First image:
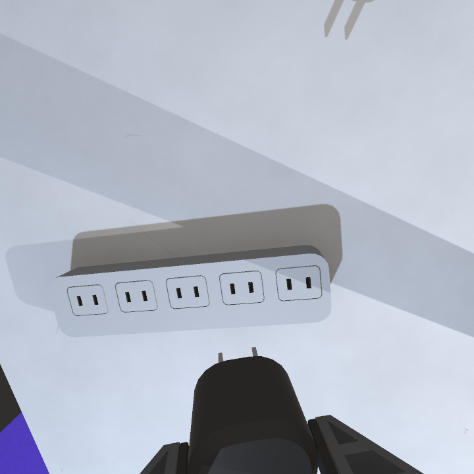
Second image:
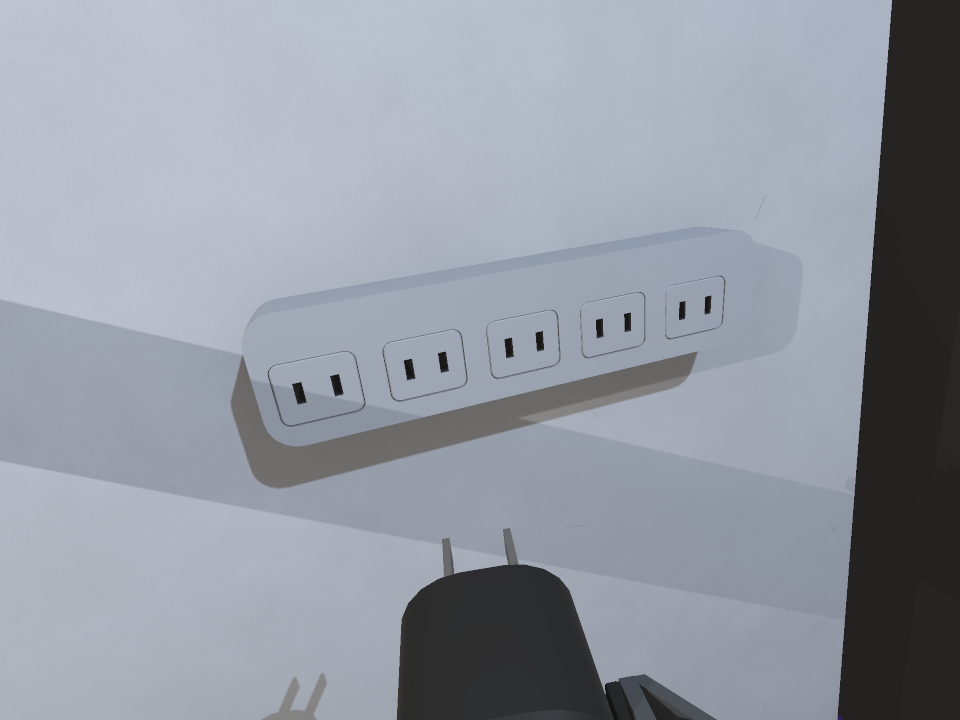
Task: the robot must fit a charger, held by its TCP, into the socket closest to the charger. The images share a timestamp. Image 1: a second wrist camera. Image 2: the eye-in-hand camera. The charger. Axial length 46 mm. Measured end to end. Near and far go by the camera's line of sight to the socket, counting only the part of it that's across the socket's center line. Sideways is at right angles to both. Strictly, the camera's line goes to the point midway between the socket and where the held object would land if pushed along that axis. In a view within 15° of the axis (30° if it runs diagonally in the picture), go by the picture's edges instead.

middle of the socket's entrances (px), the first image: (241, 288)
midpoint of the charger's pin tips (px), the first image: (237, 356)
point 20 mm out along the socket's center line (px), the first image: (238, 300)
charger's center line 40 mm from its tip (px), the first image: (251, 454)
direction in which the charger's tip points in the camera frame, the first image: [-0.08, -0.17, 0.98]
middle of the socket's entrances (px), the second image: (426, 365)
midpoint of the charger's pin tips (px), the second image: (477, 544)
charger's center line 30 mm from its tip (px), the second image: (497, 680)
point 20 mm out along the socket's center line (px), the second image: (438, 385)
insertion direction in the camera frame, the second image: [-0.29, -0.31, 0.90]
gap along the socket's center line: 88.0 mm
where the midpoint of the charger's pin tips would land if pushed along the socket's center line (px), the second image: (408, 390)
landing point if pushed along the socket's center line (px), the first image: (252, 276)
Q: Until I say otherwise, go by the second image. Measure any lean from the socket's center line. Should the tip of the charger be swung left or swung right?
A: It should be swung left.
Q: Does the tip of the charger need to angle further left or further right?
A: Further left
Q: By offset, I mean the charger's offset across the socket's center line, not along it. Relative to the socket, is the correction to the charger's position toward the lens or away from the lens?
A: Toward the lens
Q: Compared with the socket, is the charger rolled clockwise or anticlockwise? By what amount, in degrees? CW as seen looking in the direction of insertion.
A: 0°
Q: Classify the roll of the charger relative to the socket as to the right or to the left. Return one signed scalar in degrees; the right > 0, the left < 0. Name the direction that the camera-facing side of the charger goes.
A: 0
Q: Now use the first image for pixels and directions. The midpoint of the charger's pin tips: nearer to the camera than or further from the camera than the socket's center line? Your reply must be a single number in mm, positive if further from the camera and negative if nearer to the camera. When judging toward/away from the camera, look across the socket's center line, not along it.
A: -10.2
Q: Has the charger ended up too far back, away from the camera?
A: No
